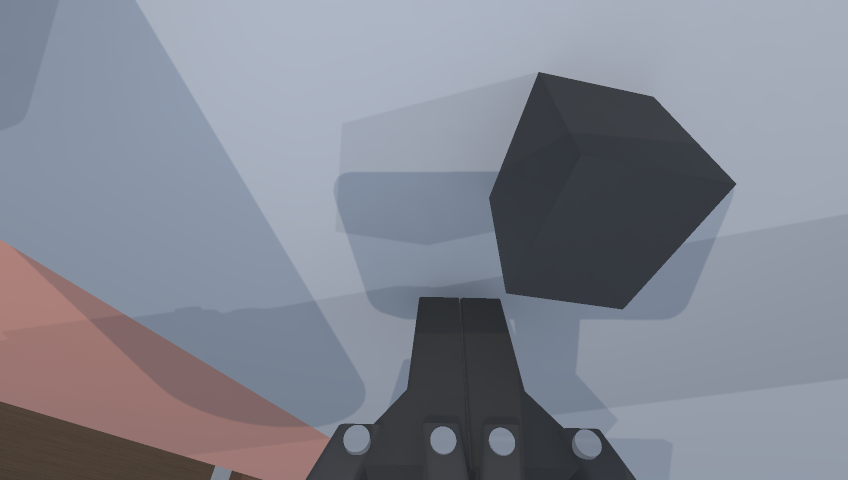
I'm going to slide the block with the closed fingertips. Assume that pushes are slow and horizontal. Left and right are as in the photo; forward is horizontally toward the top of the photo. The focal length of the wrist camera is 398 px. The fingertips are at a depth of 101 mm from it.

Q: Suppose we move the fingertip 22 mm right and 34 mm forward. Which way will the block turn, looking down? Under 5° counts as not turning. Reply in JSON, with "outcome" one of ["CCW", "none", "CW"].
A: {"outcome": "CCW"}

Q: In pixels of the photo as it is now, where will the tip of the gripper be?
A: (578, 217)

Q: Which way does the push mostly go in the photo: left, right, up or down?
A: right

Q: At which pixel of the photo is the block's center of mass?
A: (581, 192)

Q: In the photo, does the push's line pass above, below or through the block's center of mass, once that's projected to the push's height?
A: Below it
